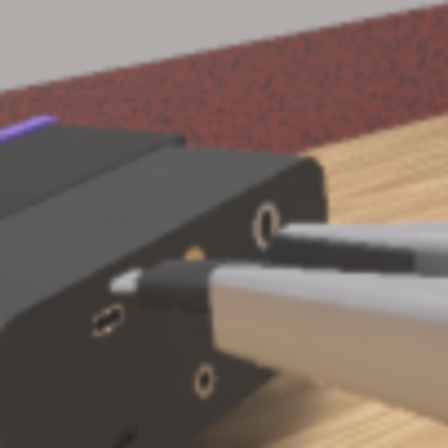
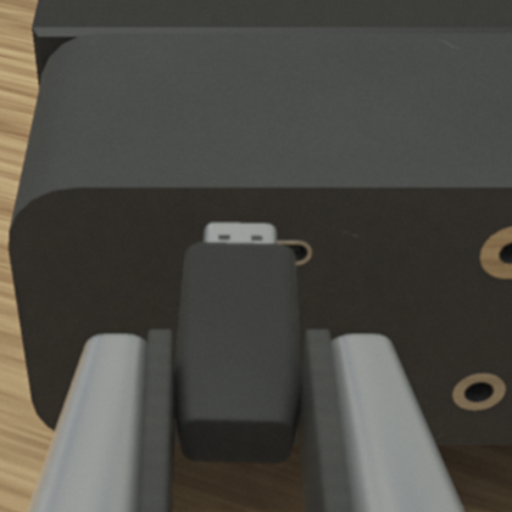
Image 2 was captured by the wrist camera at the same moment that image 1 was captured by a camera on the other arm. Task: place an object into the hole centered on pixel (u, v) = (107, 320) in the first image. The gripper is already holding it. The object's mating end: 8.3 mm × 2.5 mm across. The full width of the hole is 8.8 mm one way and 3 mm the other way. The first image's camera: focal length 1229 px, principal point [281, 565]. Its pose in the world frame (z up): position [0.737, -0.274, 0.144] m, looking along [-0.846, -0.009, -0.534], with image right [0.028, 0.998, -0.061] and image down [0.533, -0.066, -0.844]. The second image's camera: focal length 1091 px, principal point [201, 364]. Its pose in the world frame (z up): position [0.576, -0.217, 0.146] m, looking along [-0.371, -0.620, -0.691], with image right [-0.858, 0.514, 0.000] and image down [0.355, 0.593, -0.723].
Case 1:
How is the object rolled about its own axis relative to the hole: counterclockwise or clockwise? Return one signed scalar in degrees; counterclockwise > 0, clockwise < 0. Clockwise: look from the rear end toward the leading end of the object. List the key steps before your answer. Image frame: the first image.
Across its leading end, its midline runs from [123, 275] to [125, 289]
Matched to the hole, that would run from [123, 275] to [125, 289]
So it's rolled about 0°
So: 0
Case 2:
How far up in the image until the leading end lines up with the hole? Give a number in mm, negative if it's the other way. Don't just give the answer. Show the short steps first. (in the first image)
Leading end at [124, 282], hole at [107, 320]
Gap along the axis ≈ 9.1 mm
Pushed straight in, it lands at [84, 276]
Its miss has a component of 39.7 px up in the image
Scale that way ≈ 5.46 px/mm
Offset = 39.7 / 5.46 = 7.3 mm
So: -7.3
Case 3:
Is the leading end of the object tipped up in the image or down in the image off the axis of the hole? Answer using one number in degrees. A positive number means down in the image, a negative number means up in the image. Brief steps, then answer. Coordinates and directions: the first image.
Leading end at [124, 282]
10 mm back along its center line: [168, 284]
If it were straight, that would be at [170, 289]
The difference has a component of 3.6 px up in the image
At about 5.81 px/mm, that's 3.6 / 5.81 = 0.6 mm
Its rear end leans asin(0.6 / 10) = 3° that way, so its leading end points down in the image
So: 3
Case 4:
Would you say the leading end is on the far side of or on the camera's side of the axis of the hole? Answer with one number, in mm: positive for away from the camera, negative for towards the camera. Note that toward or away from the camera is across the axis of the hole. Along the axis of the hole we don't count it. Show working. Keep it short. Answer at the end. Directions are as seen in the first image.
The first image: leading end at [124, 282], hole at [107, 320]
The second image: leading end at [240, 231], hole at [273, 252]
Let g be the gap along the axis, d the offset away from the first image's camera, and s the offset downward in the first image
s ≈ -7.3 mm
In the first image it looks 2.2 mm out along the axis: 0.81 g + 0.59 d + 0.01 s = 2.2
In the second image it looks -3.6 mm across the axis (right is positive): 0.86 d - 0.51 s = -3.6
Solving: g = 9.0 mm, d = -8.5 mm
So: -8.5
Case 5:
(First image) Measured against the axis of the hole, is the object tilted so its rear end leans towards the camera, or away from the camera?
Towards
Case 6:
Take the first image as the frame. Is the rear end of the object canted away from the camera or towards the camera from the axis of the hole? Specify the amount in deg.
Towards, 4 deg
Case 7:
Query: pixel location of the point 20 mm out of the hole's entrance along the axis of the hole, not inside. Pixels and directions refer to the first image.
[194, 334]
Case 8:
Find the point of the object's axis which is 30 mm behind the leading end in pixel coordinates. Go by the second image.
[237, 400]
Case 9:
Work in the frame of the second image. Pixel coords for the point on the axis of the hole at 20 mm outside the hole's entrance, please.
[282, 360]
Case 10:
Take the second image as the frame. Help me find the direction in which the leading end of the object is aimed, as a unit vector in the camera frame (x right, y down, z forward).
[0.04, -0.63, 0.78]
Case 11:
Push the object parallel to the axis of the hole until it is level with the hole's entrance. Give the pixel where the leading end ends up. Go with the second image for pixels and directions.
[238, 186]
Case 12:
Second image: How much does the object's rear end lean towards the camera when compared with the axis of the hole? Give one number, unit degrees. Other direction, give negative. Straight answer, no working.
5
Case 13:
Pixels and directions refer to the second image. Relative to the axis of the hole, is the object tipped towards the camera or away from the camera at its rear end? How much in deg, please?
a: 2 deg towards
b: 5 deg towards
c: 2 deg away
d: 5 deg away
b
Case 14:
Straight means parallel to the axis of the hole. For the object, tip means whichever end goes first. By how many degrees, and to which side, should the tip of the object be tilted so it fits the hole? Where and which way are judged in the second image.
2° to the left
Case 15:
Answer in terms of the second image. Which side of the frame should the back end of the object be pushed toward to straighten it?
Right
